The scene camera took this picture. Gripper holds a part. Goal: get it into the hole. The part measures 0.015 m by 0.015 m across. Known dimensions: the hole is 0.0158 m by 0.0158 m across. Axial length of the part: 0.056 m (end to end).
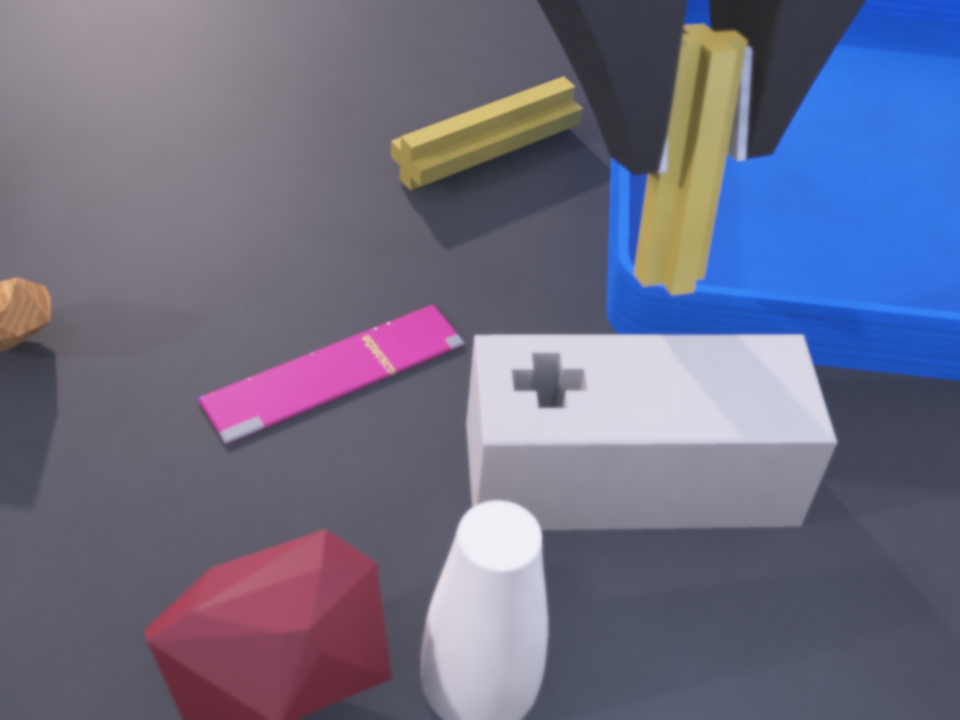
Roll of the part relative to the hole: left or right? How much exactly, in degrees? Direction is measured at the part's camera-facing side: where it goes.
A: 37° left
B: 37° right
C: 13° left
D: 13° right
D

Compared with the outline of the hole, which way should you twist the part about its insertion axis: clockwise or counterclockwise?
Twist it clockwise.

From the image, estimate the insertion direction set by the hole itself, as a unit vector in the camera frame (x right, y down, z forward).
[-0.07, 0.67, 0.74]

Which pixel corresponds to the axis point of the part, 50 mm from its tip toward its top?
[703, 65]

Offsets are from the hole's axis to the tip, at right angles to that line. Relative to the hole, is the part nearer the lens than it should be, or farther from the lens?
Farther

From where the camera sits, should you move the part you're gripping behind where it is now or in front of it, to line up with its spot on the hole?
In front

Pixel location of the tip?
[668, 276]

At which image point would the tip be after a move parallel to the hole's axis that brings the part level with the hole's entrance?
[664, 295]

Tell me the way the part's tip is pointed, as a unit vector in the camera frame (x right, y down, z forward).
[-0.06, 0.82, 0.57]

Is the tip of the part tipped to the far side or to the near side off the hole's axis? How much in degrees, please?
Near side, 12°

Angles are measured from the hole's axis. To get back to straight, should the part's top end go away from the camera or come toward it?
Toward

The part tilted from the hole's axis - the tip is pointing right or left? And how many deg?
Right, 3°

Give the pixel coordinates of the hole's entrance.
[549, 379]

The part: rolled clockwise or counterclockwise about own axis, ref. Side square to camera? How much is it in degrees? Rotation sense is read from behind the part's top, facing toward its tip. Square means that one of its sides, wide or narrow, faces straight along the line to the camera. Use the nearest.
Counterclockwise, 29°

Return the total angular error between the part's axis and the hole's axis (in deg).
13°
